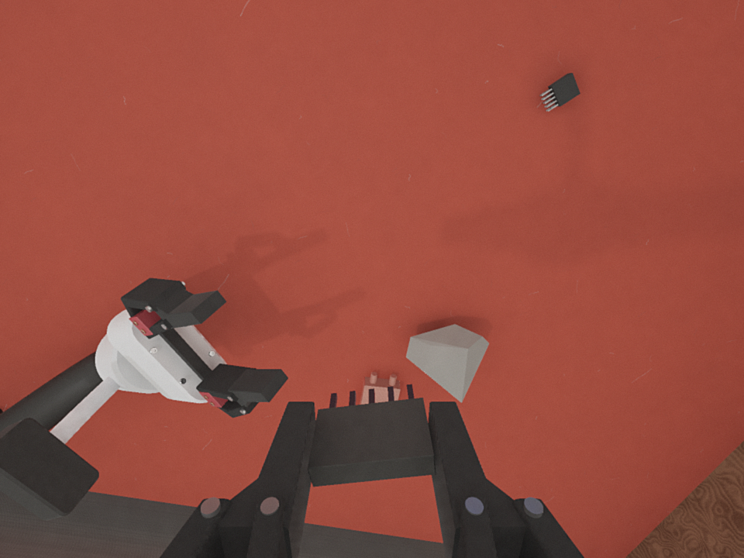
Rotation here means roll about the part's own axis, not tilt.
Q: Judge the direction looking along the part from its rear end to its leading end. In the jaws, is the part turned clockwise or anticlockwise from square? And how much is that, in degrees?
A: Anticlockwise, 8.1°
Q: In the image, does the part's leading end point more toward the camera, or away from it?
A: Away
